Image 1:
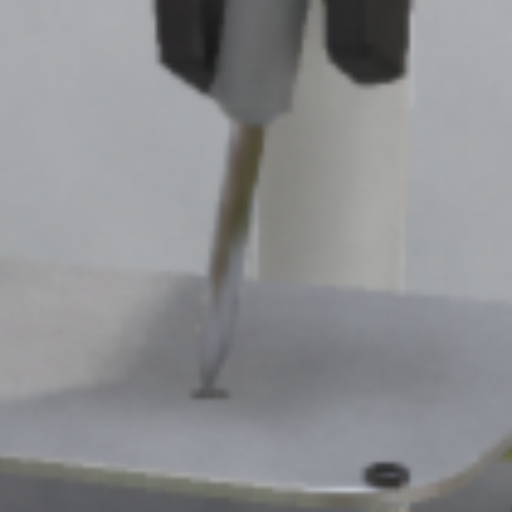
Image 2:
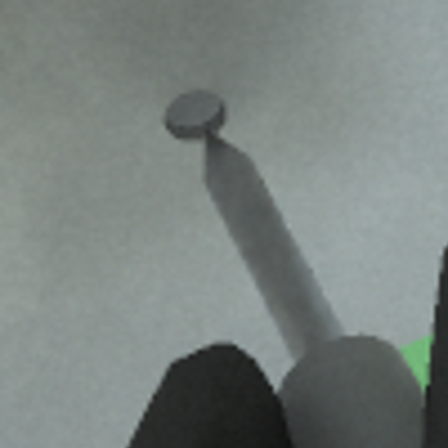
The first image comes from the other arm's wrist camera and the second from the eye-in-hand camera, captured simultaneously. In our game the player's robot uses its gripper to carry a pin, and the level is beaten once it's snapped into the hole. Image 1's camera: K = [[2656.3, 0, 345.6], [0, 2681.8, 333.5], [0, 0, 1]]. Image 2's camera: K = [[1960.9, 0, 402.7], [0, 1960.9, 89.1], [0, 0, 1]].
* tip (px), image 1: [205, 396]
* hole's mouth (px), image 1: [210, 394]
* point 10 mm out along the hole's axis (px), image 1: [210, 307]
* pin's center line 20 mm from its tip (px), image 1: [233, 222]
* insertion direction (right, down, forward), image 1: [-0.01, 0.98, 0.21]
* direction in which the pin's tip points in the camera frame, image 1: [-0.16, 0.97, 0.20]
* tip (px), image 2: [208, 134]
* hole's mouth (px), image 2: [195, 116]
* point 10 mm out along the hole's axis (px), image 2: [216, 197]
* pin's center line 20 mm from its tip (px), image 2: [283, 277]
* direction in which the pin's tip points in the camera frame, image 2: [-0.34, -0.48, 0.81]
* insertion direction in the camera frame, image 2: [-0.23, -0.58, 0.78]
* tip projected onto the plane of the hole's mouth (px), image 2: [208, 132]
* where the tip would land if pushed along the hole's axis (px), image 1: [205, 398]
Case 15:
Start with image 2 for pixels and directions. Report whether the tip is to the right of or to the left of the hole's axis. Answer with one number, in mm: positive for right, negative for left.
0.6
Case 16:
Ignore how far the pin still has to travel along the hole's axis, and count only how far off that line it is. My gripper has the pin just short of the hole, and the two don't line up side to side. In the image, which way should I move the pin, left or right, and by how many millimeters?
Left, 0.6 mm
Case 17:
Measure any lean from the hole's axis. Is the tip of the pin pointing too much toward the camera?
No
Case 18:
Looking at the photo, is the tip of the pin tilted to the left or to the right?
To the left.
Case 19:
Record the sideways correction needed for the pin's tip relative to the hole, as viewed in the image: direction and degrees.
Right, 7°
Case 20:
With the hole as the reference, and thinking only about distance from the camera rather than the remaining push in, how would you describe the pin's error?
Further from the camera than the target
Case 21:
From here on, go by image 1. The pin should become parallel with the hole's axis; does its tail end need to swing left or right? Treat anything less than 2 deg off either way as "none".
left
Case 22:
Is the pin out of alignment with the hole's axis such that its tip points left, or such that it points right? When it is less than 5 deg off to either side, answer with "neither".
left
